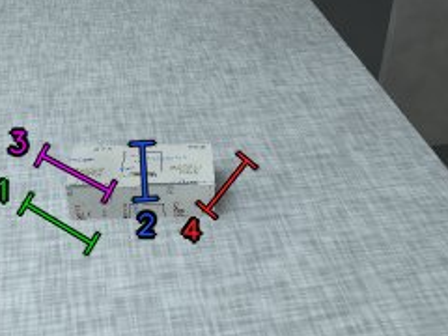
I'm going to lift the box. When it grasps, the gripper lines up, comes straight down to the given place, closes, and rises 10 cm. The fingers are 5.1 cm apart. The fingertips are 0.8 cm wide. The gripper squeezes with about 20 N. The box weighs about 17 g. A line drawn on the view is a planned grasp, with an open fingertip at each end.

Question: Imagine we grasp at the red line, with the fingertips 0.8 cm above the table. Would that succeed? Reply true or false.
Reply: false
